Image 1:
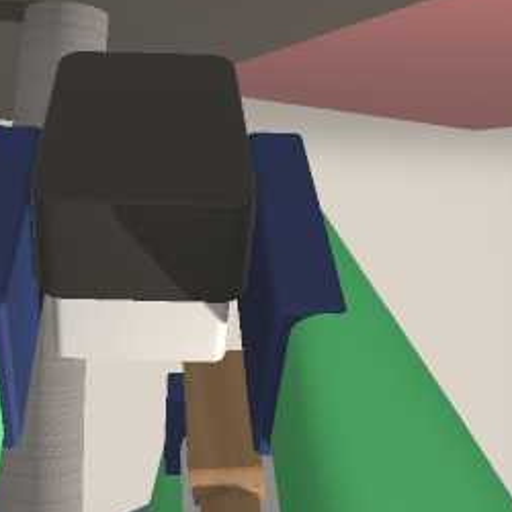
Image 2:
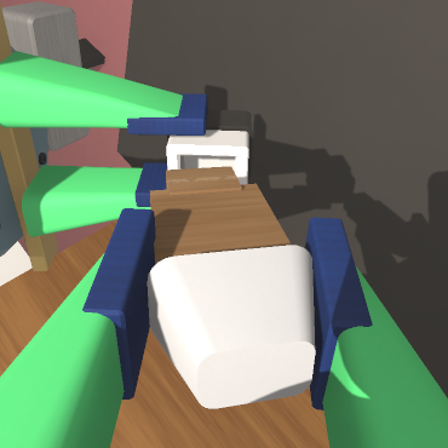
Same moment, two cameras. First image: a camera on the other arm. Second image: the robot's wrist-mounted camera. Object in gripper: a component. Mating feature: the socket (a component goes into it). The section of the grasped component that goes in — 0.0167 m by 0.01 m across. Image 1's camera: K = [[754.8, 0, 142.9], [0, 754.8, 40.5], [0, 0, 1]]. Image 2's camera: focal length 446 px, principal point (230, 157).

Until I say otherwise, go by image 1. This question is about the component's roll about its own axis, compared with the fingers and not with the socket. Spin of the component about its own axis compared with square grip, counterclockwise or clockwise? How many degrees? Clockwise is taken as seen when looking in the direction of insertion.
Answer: Counterclockwise, 1°
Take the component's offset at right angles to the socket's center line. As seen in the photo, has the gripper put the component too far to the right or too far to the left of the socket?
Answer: It has put it too far to the right.
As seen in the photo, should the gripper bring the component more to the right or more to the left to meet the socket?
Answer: It should bring it more to the left.
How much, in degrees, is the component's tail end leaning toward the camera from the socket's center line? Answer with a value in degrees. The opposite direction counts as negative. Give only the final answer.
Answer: -14
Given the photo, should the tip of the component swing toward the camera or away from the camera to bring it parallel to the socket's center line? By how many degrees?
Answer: Away, 14°
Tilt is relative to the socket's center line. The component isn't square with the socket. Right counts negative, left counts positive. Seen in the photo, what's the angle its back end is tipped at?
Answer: -7°
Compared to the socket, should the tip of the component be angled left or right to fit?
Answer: Right.
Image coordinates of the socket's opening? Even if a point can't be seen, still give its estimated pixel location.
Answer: (141, 274)
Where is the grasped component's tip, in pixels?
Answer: (220, 406)
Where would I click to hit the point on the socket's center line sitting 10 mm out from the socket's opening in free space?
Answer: (139, 330)
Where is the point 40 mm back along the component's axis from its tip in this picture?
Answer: (232, 503)
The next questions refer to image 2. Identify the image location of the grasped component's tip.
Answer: (198, 185)
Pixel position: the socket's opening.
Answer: (207, 172)
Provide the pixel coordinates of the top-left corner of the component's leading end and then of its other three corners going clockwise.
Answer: (167, 169), (229, 166), (228, 199), (168, 203)
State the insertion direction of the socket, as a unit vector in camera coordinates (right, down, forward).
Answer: [0.03, -0.51, 0.86]
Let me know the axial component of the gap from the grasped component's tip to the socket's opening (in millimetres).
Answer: 24.4 mm
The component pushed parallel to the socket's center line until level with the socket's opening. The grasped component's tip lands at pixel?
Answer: (206, 140)
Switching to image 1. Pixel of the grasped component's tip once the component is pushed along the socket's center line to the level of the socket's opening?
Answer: (233, 279)
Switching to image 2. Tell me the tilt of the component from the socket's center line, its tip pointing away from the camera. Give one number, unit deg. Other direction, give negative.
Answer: +10
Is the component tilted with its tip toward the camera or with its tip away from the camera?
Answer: It's tilted 10° with its tip away from the camera.
